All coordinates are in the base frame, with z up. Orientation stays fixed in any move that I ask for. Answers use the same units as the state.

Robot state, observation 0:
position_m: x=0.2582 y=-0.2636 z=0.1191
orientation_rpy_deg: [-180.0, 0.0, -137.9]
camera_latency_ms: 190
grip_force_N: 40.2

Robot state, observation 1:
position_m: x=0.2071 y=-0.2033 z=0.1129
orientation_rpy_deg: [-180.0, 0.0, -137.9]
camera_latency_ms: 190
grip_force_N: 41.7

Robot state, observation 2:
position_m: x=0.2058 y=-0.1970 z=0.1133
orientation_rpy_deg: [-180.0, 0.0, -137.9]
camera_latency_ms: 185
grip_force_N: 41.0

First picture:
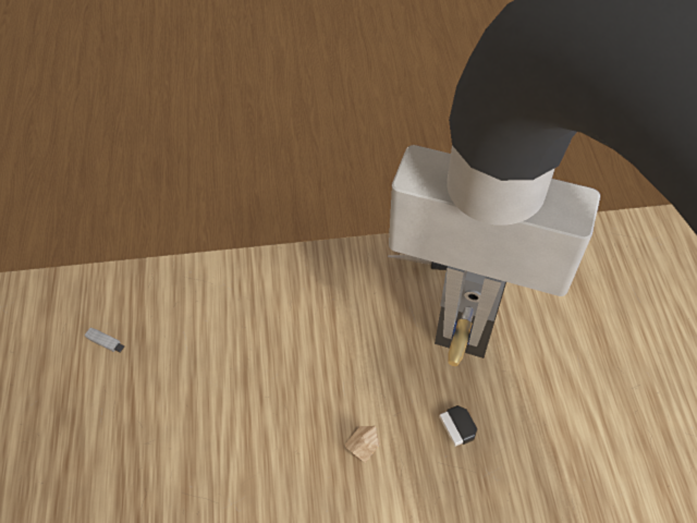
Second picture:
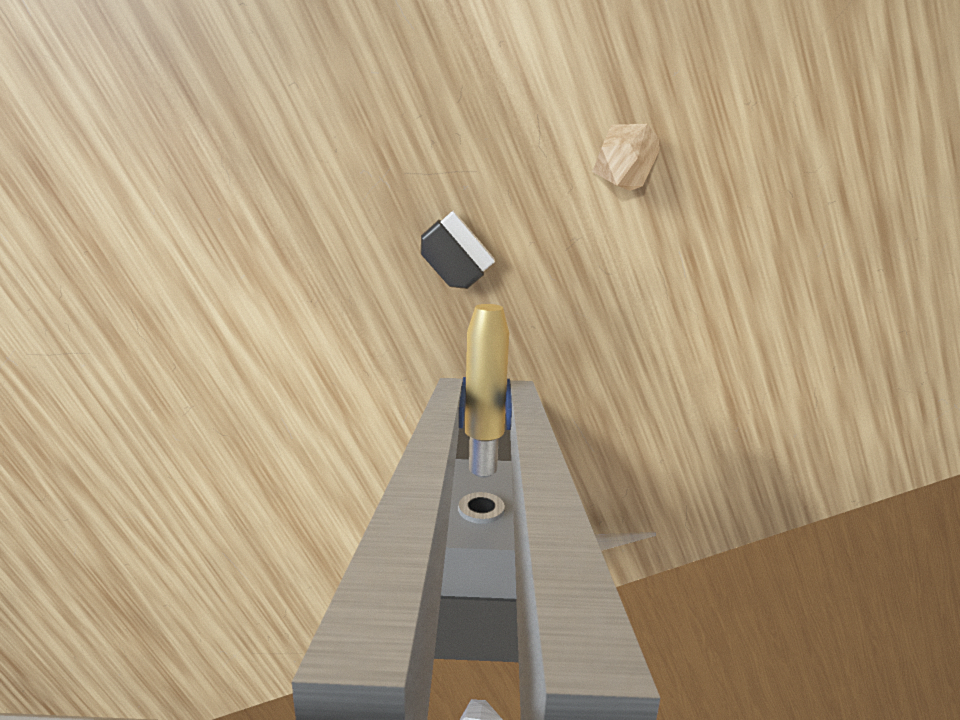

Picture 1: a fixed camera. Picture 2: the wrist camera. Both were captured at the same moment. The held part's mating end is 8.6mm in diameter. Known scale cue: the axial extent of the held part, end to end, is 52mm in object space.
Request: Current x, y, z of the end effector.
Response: x=0.2058 y=-0.1970 z=0.1133

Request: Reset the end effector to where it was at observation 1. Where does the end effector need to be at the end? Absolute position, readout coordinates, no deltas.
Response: x=0.2071 y=-0.2033 z=0.1129

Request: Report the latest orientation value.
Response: [-180.0, 0.0, -137.9]

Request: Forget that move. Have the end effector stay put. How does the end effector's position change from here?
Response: x=0.0000 y=0.0000 z=0.0000
